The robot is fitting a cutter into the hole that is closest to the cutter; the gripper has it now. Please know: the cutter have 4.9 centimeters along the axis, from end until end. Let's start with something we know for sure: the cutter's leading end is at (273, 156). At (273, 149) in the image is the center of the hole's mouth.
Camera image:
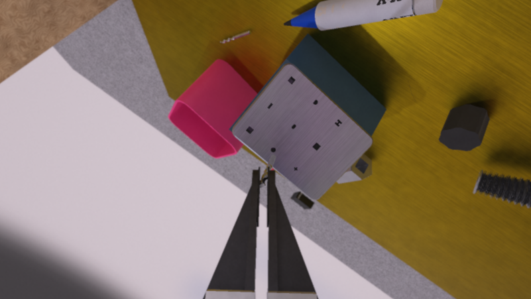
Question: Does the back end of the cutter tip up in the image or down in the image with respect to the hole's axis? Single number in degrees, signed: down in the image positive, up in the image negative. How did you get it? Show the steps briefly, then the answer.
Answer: Leading end at (273, 156)
30 mm back along its center line: (267, 172)
If it were straight, that would be at (275, 171)
The difference has a component of 1.2 px down in the image
At about 1.87 px/mm, that's 1.2 / 1.87 = 0.6 mm
Its back end leans asin(0.6 / 30) = 1° that way, so its leading end points up in the image
Final answer: 1
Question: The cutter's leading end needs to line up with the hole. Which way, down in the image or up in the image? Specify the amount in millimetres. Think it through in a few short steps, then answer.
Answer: Leading end at (273, 156), hole at (273, 149)
Gap along the axis ≈ 24.9 mm
Pushed straight in, it lands at (272, 148)
Its miss has a component of 1.2 px up in the image
Scale that way ≈ 1.34 px/mm
Offset = 1.2 / 1.34 = 0.9 mm
Final answer: down, 0.9 mm
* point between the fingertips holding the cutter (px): (263, 171)
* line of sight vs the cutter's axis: 16 deg
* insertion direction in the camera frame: [0.02, -0.25, 0.97]
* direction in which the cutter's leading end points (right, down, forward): [0.15, -0.27, 0.95]
